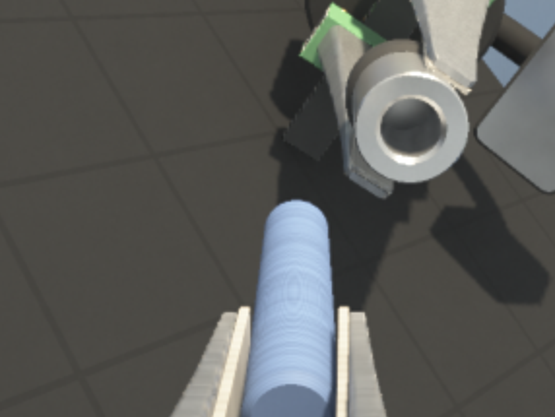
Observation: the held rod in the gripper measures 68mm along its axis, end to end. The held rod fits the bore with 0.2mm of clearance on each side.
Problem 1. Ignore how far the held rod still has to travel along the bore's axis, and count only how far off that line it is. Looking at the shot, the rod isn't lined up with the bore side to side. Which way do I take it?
Right
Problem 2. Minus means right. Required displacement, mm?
-23.8 mm
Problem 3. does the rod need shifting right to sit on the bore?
yes
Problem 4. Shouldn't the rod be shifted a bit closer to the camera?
Yes
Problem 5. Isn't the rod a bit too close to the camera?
No
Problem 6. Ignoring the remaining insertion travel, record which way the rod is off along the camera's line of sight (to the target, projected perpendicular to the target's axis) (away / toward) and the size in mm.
Away, 15.4 mm
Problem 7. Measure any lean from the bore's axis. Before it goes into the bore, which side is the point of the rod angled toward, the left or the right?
It's angled toward the left.
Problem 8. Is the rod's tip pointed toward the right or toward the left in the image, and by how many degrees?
Toward the left, 2.0°
